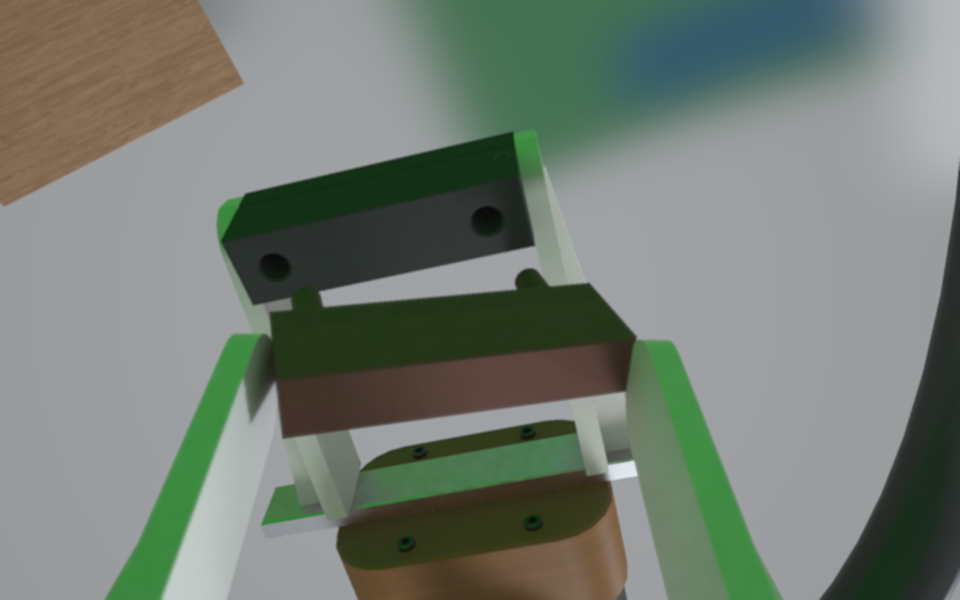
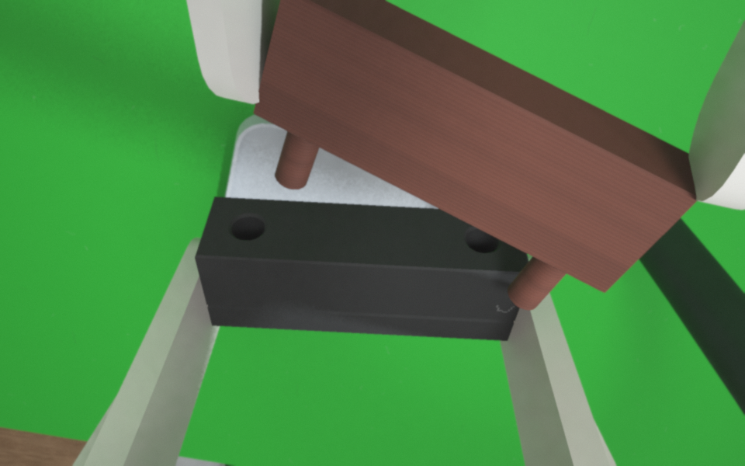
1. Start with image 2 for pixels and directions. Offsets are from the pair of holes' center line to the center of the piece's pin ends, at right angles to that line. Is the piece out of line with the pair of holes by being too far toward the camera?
Yes
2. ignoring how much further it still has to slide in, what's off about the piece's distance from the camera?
it's too close
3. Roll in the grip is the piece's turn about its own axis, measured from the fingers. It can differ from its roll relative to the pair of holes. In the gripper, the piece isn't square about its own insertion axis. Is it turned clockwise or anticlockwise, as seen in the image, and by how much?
clockwise, 2°
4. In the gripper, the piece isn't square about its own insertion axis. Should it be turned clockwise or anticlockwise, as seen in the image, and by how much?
anticlockwise, 2°
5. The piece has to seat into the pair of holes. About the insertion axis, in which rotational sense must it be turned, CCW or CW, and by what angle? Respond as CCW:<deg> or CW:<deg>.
CCW:18
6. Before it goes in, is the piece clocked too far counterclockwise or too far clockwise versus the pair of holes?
clockwise
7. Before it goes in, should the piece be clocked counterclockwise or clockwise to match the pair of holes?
counterclockwise
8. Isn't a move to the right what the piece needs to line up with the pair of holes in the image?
No
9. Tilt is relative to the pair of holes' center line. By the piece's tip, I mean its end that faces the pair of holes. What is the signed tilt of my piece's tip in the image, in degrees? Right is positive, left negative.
-16°
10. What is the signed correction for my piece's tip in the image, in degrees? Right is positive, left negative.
16°
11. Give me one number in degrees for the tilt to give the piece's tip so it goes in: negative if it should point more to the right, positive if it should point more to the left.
-16°
